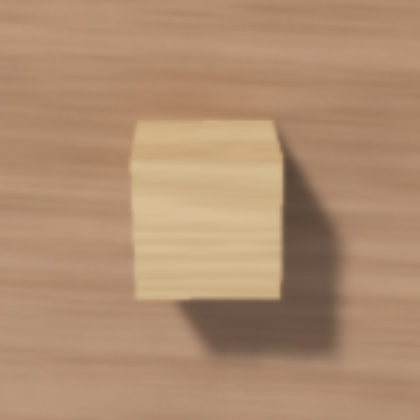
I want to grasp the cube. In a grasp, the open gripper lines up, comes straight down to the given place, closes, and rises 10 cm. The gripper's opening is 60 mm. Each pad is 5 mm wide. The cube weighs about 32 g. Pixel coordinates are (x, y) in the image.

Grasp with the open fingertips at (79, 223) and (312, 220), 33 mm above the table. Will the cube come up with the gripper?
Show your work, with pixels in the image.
Way in: clear.
The fingers overlap it by 4 mm from their tips.
Width at the pads: 36 mm
Once gripped, the pads press on it head-on.
Weight: about 32 g
Center of mass: (206, 206), 1 mm horizontally from the middle of where it's gripped
The pads can hold that.
Answer: Yes
